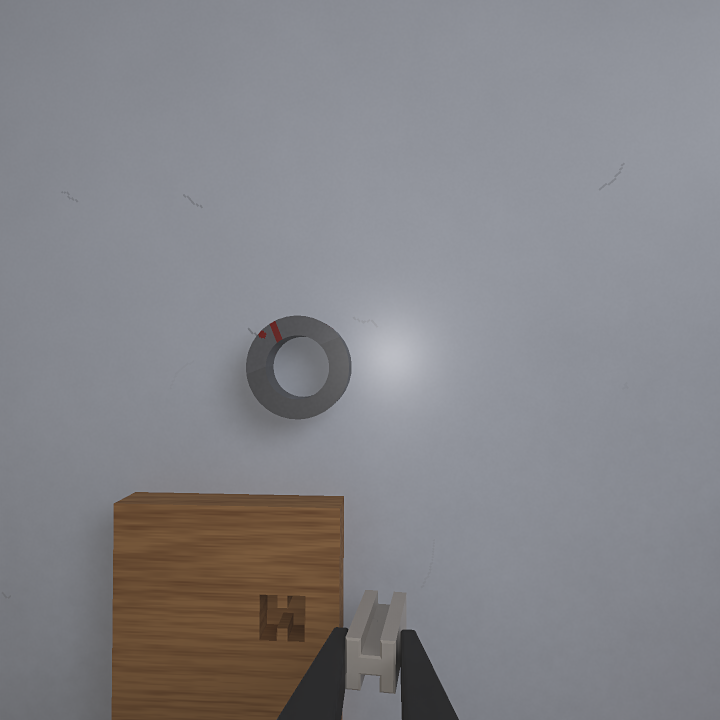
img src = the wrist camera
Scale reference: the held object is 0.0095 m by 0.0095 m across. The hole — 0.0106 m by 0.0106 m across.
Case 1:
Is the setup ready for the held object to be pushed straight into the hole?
No. Tilt the held object's rear end 6° right, pivoting on its tip. Shift the held object 23.0 mm left and 7.7 mm farther from the camera. Then slide it straight in.
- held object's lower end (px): [385, 611]
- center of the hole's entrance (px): [282, 618]
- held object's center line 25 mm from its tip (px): [371, 662]
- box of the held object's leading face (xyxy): [365, 589, 406, 633]
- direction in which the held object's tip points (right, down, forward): [0.16, 0.05, 0.99]
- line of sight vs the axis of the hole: 26°
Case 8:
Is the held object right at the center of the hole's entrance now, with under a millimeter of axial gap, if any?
yes
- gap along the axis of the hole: 0.8 mm
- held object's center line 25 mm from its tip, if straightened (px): [384, 668]
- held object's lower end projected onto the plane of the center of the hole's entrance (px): [385, 610]
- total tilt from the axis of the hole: 6°
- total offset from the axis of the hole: 24.2 mm
